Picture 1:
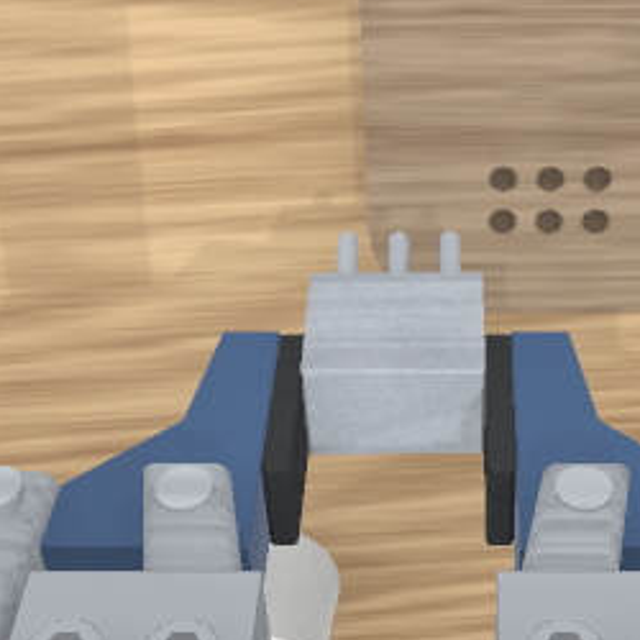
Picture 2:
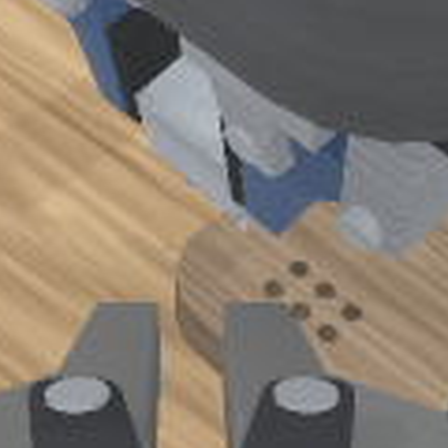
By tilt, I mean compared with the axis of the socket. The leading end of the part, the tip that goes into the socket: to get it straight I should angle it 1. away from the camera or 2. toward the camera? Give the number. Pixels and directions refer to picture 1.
1
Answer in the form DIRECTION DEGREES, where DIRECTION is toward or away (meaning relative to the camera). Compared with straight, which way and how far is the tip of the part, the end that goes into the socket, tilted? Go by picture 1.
toward 13
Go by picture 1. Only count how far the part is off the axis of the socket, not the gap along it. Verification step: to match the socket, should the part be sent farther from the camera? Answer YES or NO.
NO
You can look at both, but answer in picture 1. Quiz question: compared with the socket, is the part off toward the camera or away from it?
Away from it
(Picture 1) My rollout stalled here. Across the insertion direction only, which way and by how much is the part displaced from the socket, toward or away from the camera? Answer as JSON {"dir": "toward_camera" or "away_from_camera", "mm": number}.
{"dir": "away_from_camera", "mm": 0.7}
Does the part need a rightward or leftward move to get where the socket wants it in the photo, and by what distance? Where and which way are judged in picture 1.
Rightward, 15.9 mm
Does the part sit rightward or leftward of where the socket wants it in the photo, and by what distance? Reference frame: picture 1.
Leftward, 15.9 mm
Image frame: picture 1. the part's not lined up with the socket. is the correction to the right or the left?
to the right
